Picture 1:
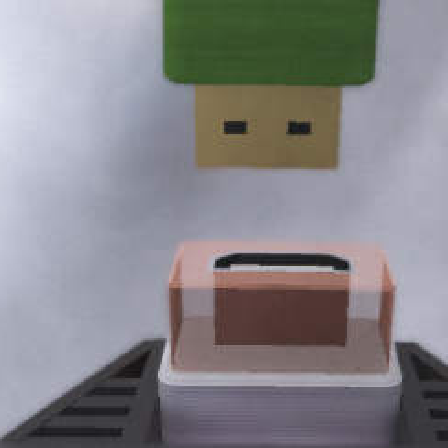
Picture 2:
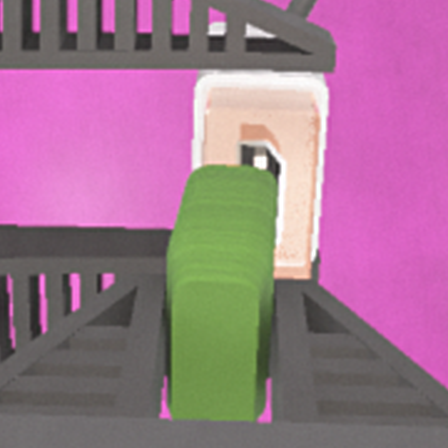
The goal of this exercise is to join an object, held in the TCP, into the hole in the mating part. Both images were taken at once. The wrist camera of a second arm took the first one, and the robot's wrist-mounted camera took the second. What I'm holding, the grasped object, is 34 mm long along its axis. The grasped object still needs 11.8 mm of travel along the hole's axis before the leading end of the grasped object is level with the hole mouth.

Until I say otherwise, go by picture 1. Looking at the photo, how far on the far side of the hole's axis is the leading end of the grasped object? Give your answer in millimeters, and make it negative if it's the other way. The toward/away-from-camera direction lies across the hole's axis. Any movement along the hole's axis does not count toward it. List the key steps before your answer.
Picture 1: leading end at (267, 162), hole at (282, 261)
Picture 2: leading end at (233, 222), hole at (258, 201)
Let g be the gap along the axis, d the offset away from picture 1's camera, and s the offset to the right in picture 1
s ≈ -1.8 mm
In picture 1 it looks 10.0 mm out along the axis: 0.94 g + 0.35 d = 10.0
In picture 2 it looks -2.9 mm across the axis (right is positive): 1.0 d - 0.07 s = -2.9
Solving: g = 11.8 mm, d = -3.0 mm
Final answer: -3.0
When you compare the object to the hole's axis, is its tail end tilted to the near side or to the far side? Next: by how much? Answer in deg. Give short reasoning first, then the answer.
Leading end at (267, 162)
10 mm back along its center line: (269, 66)
If it were straight, that would be at (269, 65)
The difference has a component of 0.7 px to the near side
At about 1.38 px/mm, that's 0.7 / 1.38 = 0.5 mm
Its tail end leans asin(0.5 / 10) = 3° that way, so its leading end points to the far side
Final answer: 3 degrees to the near side
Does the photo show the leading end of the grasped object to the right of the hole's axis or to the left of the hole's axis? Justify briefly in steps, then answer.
Leading end at (267, 162), hole at (282, 261)
Gap along the axis ≈ 11.8 mm
Pushed straight in, it lands at (265, 271)
Its miss has a component of 16.4 px left
Scale that way ≈ 9.34 px/mm
Offset = 16.4 / 9.34 = 1.8 mm
Final answer: Left
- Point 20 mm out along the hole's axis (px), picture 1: (287, 79)
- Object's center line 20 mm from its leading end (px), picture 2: (223, 294)
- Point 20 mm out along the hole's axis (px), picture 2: (260, 265)
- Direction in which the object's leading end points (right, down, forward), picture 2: [0.01, -0.52, 0.85]
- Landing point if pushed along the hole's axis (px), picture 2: (234, 187)
